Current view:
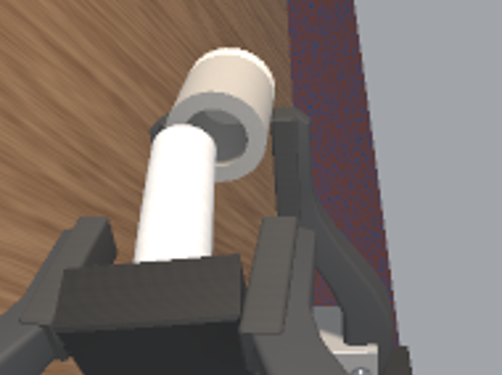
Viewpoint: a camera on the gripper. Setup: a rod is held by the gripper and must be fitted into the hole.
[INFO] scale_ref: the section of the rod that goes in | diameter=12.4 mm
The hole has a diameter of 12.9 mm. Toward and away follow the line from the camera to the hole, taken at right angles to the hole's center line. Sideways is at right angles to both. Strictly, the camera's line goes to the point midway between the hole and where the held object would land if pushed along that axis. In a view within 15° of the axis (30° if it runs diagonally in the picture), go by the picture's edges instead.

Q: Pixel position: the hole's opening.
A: x=215, y=138
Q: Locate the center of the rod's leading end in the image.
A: x=184, y=147
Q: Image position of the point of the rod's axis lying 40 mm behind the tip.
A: x=168, y=322
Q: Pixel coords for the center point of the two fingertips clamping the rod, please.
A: x=186, y=235
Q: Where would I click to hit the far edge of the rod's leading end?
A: x=177, y=166
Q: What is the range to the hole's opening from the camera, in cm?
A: 11.7 cm
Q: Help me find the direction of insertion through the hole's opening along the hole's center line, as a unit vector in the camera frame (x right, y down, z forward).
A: [-0.05, -0.62, 0.78]
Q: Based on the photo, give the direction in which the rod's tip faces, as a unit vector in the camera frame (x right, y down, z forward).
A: [-0.15, -0.73, 0.67]
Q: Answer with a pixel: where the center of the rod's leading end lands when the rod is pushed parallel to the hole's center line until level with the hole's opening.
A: x=187, y=138
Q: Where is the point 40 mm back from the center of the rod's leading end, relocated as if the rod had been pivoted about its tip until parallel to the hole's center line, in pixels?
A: x=132, y=297
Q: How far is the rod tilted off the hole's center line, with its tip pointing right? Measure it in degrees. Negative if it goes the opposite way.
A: -9
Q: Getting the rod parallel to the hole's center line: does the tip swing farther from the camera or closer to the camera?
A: Farther
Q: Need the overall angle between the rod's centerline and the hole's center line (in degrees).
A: 10°
